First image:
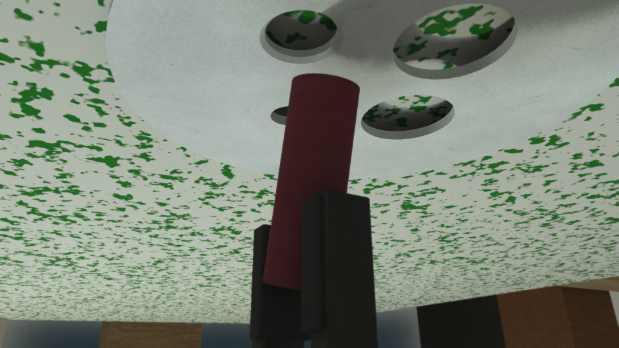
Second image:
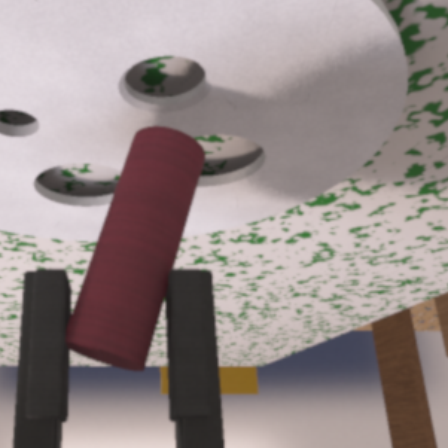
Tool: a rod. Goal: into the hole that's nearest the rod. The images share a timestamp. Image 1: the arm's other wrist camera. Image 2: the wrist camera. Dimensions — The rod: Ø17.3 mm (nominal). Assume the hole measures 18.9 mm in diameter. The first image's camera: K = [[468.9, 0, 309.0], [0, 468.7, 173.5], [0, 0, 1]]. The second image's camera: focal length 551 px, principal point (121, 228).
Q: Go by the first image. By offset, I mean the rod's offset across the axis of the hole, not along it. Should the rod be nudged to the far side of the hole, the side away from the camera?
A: No

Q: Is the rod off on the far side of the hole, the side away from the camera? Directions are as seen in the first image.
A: Yes

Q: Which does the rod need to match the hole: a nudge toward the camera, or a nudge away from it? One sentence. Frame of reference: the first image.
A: It needs a nudge toward the camera.

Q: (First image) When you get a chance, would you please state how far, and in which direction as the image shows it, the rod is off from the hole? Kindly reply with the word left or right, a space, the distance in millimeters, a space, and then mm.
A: right 5.7 mm

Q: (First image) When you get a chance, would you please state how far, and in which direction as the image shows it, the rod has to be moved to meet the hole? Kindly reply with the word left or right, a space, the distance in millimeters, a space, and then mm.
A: left 5.7 mm

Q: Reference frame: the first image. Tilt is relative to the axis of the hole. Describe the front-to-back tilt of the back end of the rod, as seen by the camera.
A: Leaning away from the camera

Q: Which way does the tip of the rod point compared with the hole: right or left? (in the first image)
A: Right

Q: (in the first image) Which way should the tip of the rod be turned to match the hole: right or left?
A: Left

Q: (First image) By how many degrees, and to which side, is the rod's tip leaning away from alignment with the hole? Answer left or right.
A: 10 degrees, right
